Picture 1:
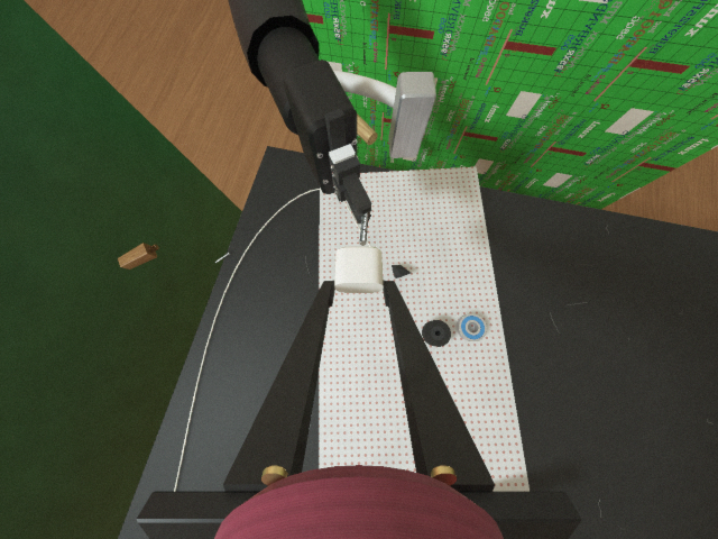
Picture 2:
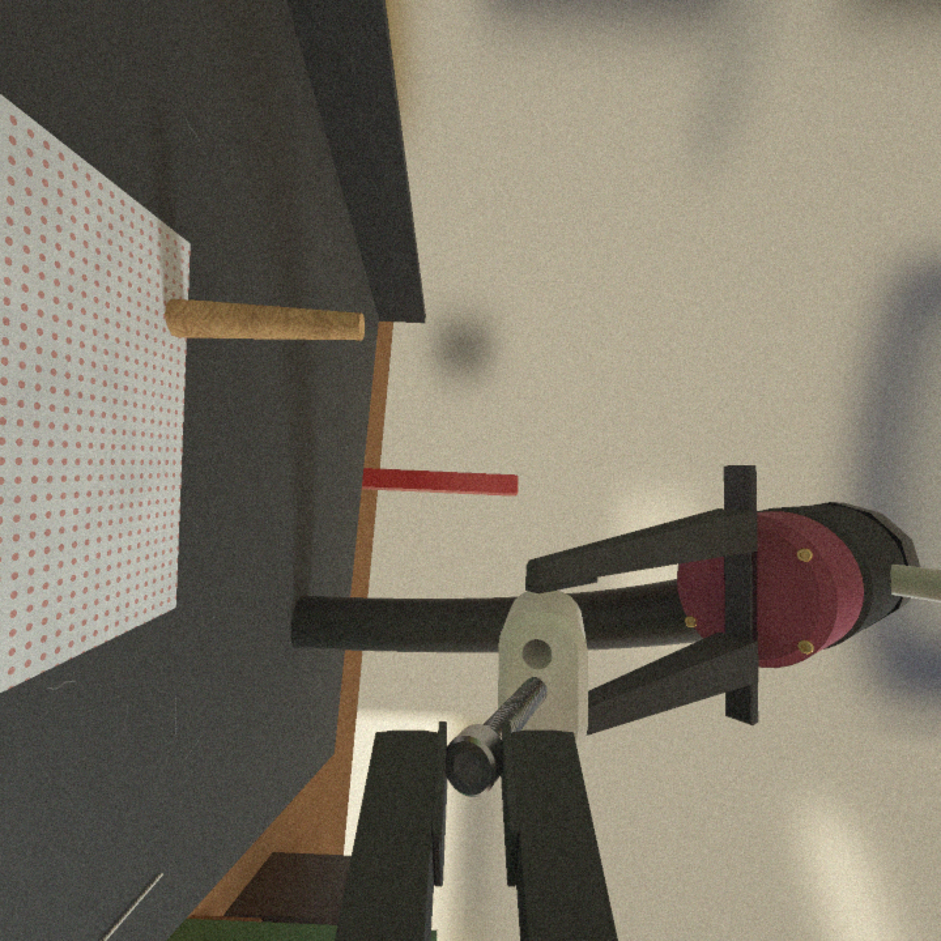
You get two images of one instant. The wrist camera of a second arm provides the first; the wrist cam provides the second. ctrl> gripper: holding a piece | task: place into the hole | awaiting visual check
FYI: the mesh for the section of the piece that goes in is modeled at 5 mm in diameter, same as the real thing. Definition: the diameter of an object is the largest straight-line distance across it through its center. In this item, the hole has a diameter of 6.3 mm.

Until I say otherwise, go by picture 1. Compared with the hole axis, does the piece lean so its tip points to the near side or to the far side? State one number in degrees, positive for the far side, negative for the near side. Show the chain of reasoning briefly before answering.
Tip at (362, 243)
20 mm back along its center line: (364, 223)
If it were straight, that would be at (362, 219)
The difference has a component of 3.3 px to the far side
At about 0.78 px/mm, that's 3.3 / 0.78 = 4.2 mm
Its back end leans asin(4.2 / 20) = 12° that way, so its tip points to the near side
So: -12

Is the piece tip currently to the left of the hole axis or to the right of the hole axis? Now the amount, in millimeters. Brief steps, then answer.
Tip at (362, 243), hole at (369, 252)
Gap along the axis ≈ 7.0 mm
Pushed straight in, it lands at (362, 252)
Its miss has a component of 6.6 px left
Scale that way ≈ 1.45 px/mm
Offset = 6.6 / 1.45 = 4.6 mm
So: 4.6 mm left
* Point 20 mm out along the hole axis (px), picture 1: (369, 227)
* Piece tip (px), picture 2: (535, 689)
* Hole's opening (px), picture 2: (537, 654)
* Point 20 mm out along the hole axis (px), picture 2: (532, 692)
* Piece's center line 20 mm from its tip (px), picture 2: (503, 726)
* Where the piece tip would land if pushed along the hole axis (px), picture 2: (537, 676)
